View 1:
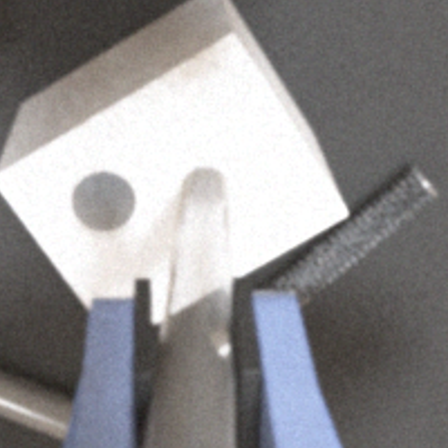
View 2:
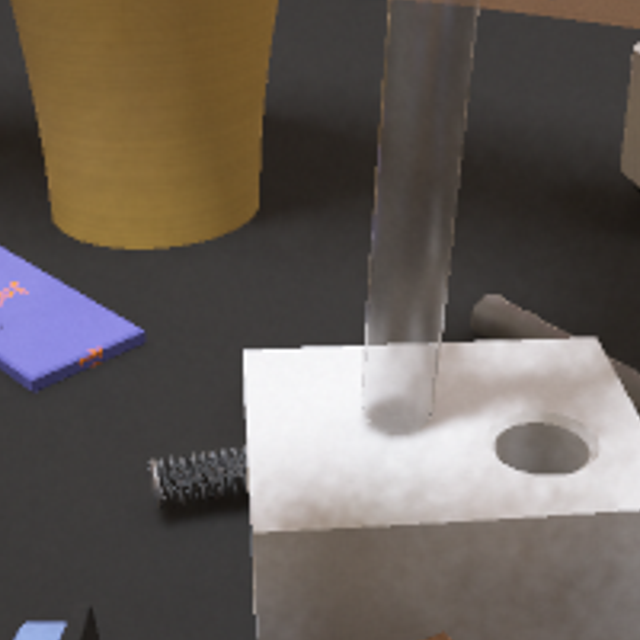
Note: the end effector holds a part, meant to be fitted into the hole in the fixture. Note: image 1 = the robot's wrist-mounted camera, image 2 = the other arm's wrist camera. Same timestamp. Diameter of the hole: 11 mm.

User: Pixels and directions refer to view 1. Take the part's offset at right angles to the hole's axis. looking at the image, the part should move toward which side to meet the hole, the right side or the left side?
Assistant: the left side
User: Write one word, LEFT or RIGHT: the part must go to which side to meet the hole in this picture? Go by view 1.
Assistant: LEFT
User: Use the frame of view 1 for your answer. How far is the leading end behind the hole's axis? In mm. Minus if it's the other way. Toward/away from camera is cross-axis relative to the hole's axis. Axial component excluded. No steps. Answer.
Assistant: -3.2
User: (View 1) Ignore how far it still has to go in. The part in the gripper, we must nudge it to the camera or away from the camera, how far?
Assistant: Away from the camera, 3.2 mm.
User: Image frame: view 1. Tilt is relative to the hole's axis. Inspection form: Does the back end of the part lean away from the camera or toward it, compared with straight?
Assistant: The back end leans 3.3° toward the camera.
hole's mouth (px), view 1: (103, 203)
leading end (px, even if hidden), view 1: (205, 187)
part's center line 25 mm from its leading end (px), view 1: (202, 246)
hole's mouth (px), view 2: (542, 442)
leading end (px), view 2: (396, 412)
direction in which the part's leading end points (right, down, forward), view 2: [-0.08, 0.80, 0.59]
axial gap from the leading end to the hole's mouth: 0.9 mm
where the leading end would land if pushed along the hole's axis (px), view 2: (396, 418)
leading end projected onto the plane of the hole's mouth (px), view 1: (205, 185)
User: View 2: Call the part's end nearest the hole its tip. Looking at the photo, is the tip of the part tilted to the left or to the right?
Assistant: To the left.
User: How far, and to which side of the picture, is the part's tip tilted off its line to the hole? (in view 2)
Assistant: 2.6° to the left
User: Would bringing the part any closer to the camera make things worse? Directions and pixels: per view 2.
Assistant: No
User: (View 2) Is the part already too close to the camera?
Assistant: No
